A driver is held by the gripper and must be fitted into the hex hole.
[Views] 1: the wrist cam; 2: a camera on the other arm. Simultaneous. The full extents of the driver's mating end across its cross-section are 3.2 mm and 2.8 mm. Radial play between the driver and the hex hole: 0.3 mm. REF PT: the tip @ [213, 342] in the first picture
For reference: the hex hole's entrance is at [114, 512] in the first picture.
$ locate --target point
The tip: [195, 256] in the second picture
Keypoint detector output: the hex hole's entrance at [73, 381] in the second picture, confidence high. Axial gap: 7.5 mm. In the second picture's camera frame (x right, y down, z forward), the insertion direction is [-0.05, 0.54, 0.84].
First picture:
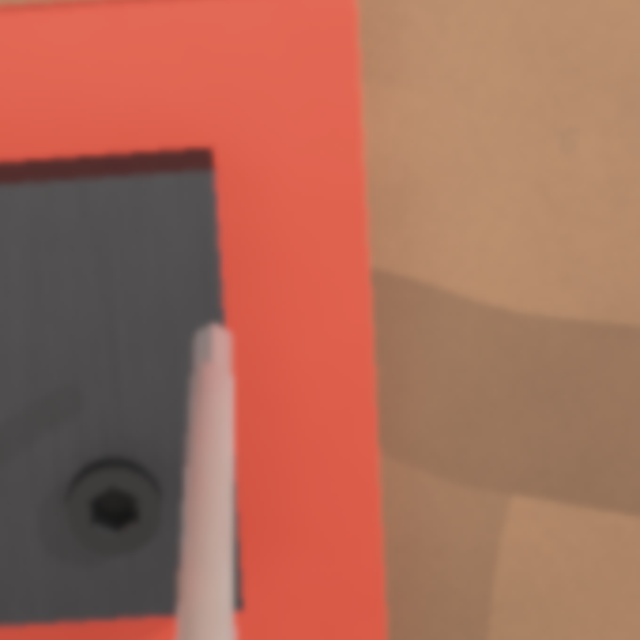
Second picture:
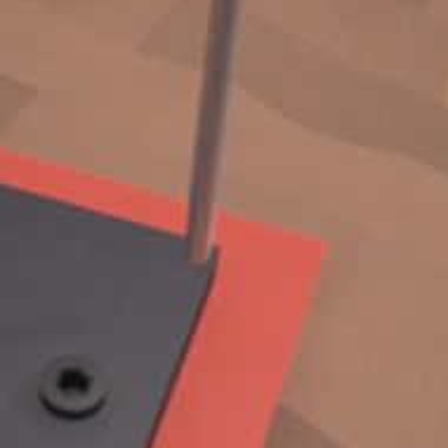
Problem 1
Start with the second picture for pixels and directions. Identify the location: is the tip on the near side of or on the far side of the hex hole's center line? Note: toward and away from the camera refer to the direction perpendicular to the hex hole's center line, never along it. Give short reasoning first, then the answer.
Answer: The second picture: tip at [195, 256], hex hole at [73, 381]
The first picture: tip at [213, 342], hex hole at [114, 512]
Let g be the gap along the axis, d the offset away from the second picture's camera, and s the offset to the right in the second picture
s ≈ 12.3 mm
In the second picture it looks 15.6 mm out along the axis: 0.58 g + 0.81 d - 0.05 s = 15.6
In the first picture it looks -13.2 mm out along the axis: 0.4 g - 0.88 d - 0.26 s = -13.2
Solving: g = 7.4 mm, d = 14.7 mm
Answer: far side

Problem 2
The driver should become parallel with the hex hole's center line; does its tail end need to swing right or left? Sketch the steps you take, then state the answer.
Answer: Tip at [195, 256]
30 mm back along its center line: [221, 46]
If it were straight, that would be at [230, 57]
The difference has a component of 9.9 px left
At about 10.12 px/mm, that's 9.9 / 10.12 = 1.0 mm
Its tail end leans asin(1.0 / 30) = 2° that way, so its tip points right
Answer: right

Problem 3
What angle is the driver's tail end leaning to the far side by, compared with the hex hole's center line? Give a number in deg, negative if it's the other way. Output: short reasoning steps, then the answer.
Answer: If it were straight, the driver would be seen about 41° from end-on
It's seen about 44° from end-on
Its tail end leans 44 - 41 = 3° to the far side, so its tip points to the near side
Answer: 3
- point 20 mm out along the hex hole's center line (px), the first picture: [113, 621]
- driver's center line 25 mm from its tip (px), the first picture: [210, 454]
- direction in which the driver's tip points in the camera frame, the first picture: [0.06, -0.24, 0.97]
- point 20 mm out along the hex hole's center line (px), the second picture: [81, 270]
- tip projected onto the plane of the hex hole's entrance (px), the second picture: [188, 296]
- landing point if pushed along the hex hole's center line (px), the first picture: [209, 310]

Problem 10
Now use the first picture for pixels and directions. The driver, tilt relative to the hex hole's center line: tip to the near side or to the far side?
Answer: far side

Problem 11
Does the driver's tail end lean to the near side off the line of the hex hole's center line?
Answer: yes
